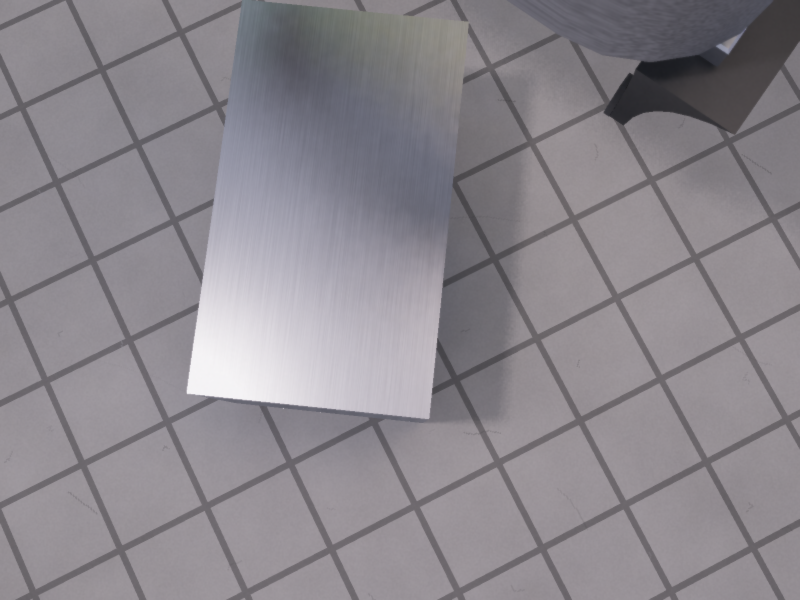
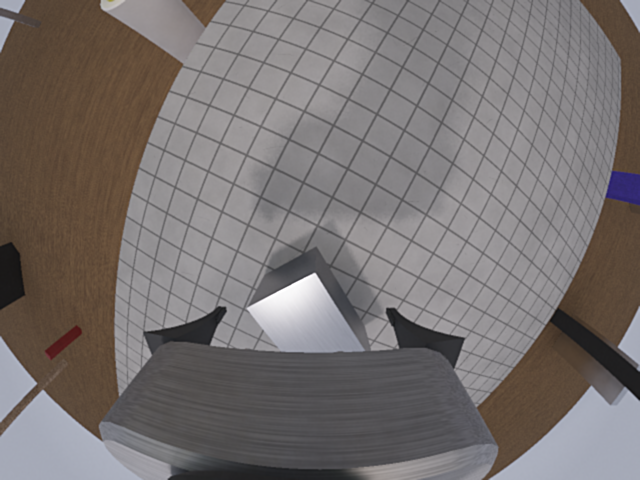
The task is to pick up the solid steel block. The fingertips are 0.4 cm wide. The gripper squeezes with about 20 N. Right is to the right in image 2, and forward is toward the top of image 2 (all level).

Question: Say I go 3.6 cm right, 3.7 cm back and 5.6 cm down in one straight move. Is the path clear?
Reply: No.
